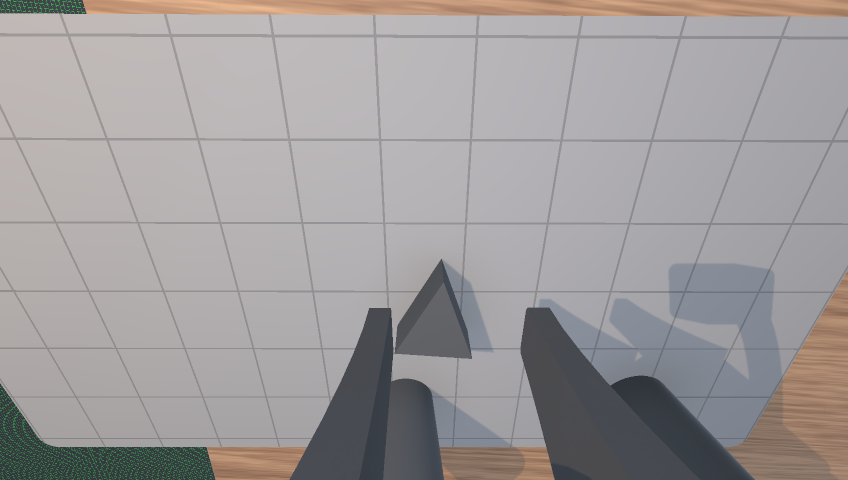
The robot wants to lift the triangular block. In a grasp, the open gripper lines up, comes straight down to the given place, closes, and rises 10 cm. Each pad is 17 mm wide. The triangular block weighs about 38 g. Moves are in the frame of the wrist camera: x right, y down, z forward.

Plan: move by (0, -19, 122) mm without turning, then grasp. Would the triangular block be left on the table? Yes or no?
No

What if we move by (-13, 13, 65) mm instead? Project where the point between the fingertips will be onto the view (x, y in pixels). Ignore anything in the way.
(417, 323)

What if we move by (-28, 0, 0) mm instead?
(364, 329)

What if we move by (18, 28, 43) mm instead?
(491, 372)

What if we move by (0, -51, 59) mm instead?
(445, 186)
